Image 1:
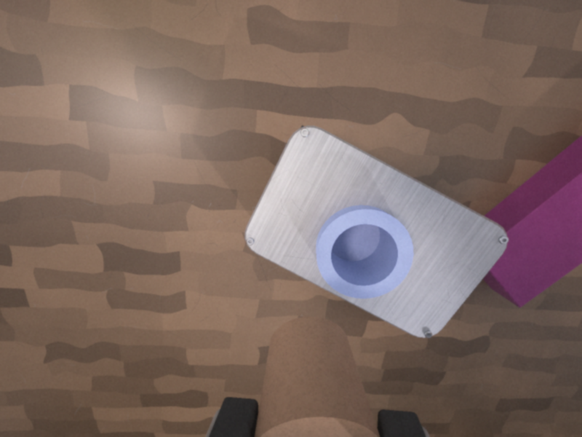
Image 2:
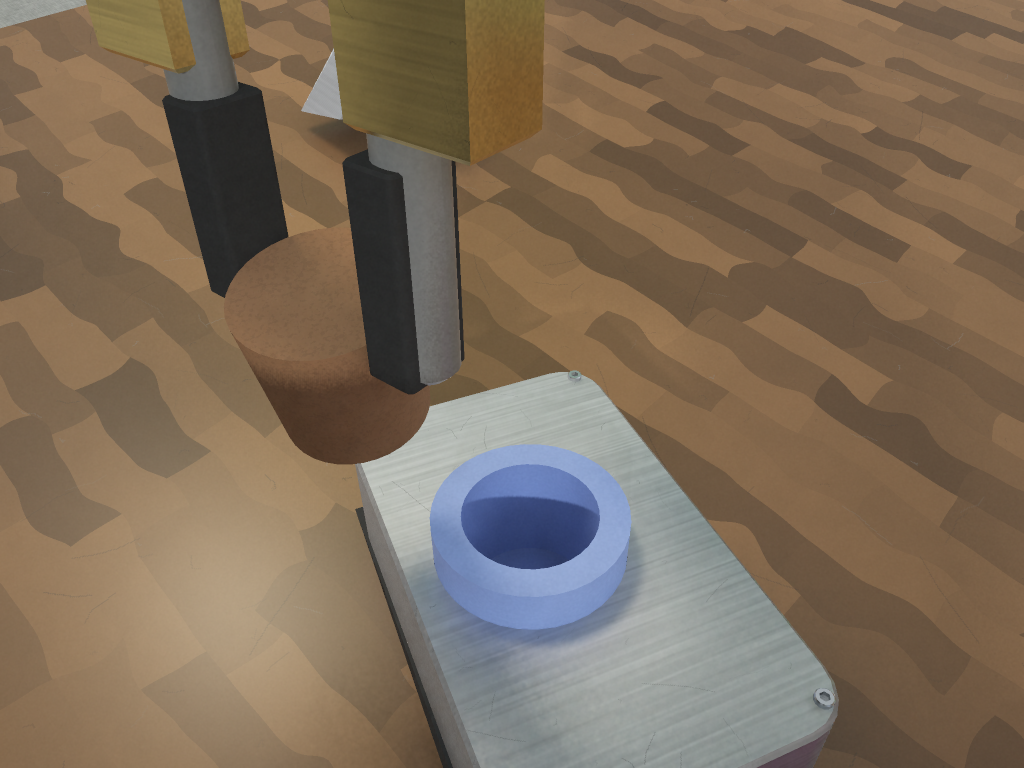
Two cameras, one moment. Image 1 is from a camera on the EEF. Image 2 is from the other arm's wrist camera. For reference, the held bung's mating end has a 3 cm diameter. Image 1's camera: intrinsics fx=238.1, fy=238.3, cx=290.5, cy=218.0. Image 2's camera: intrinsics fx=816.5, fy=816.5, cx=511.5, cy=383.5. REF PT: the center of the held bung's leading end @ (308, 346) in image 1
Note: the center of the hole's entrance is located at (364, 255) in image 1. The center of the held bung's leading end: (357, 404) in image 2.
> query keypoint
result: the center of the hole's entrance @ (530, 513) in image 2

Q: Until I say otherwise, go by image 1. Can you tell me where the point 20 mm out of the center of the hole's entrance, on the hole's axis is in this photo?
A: (374, 275)
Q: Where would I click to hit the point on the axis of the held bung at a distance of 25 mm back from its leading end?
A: (315, 430)
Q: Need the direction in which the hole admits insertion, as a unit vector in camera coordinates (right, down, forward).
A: [0.09, -0.22, 0.97]
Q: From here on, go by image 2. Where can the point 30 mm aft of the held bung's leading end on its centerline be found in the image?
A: (321, 290)
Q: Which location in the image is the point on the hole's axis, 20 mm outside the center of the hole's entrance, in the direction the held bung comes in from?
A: (530, 447)
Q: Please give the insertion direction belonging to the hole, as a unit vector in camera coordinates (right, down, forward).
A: [0.01, 0.78, 0.63]
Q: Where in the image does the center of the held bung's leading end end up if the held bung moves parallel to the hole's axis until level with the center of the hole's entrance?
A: (377, 519)
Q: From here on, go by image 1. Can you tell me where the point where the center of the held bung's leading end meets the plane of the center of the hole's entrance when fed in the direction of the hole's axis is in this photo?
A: (309, 296)
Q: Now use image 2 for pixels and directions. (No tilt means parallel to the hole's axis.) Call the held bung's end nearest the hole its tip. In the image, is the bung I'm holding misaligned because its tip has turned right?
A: Yes
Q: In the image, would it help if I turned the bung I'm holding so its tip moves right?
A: No
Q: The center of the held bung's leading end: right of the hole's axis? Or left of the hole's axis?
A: left
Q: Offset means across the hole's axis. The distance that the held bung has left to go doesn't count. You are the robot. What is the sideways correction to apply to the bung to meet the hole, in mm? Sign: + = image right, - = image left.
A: +33.5 mm
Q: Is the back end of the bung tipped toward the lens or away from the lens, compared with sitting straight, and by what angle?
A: Toward the lens, 10°
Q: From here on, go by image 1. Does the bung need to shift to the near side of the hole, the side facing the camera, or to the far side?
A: near
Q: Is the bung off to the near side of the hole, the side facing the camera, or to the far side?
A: far
